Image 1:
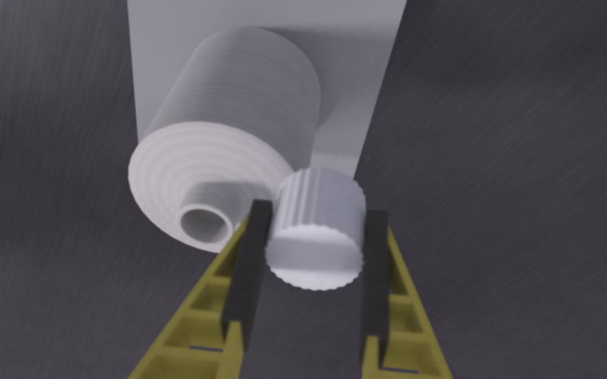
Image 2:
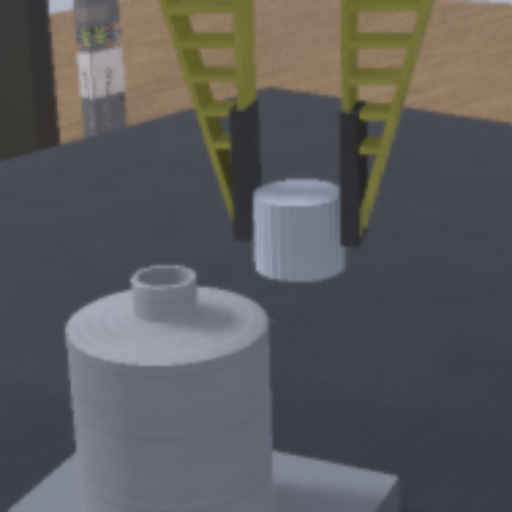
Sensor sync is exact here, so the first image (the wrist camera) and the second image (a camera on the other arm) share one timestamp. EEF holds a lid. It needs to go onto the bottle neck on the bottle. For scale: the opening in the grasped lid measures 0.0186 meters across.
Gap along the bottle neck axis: 0.1 mm
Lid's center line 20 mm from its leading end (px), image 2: (298, 193)
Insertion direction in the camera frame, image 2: [0.07, 0.94, 0.33]
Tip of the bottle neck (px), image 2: (163, 276)
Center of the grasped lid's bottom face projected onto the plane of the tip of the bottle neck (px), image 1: (321, 200)
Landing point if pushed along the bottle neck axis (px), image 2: (300, 266)
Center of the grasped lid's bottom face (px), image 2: (300, 265)
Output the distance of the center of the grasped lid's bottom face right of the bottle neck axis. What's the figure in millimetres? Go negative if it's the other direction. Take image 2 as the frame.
35.9
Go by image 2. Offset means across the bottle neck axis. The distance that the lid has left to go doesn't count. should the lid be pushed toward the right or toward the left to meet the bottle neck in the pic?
toward the left
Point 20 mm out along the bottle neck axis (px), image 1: (184, 281)
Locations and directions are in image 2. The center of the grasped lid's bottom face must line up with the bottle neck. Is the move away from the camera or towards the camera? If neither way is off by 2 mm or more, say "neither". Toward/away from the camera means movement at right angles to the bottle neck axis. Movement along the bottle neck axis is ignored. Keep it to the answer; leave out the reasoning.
Towards
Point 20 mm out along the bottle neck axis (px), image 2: (159, 204)
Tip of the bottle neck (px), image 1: (204, 226)
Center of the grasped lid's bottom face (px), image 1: (321, 201)
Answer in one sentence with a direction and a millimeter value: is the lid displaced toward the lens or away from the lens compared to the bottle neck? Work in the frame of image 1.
It is displaced 20.9 mm toward the lens.
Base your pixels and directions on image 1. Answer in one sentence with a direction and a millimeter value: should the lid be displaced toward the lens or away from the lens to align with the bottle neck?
It should be displaced 20.9 mm away from the lens.
